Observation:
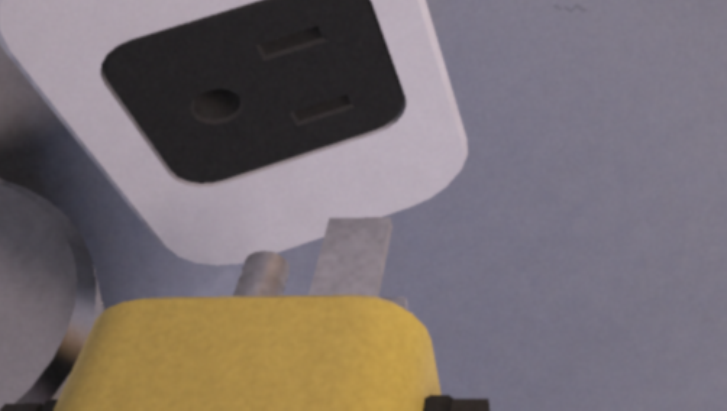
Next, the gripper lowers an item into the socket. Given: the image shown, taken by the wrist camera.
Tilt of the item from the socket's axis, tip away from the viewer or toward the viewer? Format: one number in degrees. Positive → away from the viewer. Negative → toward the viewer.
+9.0
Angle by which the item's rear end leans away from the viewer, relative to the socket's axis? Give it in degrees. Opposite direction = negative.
-9.0
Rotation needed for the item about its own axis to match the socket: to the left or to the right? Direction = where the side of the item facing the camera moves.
Left
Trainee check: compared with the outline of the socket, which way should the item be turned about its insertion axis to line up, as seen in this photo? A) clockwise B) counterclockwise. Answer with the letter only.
B
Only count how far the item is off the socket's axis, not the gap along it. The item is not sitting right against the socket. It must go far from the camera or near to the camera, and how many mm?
Near to the camera, by 2.6 mm.
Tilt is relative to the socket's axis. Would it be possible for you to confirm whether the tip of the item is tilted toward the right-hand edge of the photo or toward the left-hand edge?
It is tilted toward the right-hand edge.
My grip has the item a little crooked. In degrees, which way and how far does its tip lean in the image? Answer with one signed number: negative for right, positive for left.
-20.1°
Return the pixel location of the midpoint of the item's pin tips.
(323, 261)
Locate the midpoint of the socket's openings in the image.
(266, 91)
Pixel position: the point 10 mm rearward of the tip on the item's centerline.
(302, 339)
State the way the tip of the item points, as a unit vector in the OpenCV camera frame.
[0.01, -0.61, 0.79]
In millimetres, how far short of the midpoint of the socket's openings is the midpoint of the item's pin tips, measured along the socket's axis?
23.7 mm
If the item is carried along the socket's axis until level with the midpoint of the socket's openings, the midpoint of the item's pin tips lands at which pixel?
(289, 101)
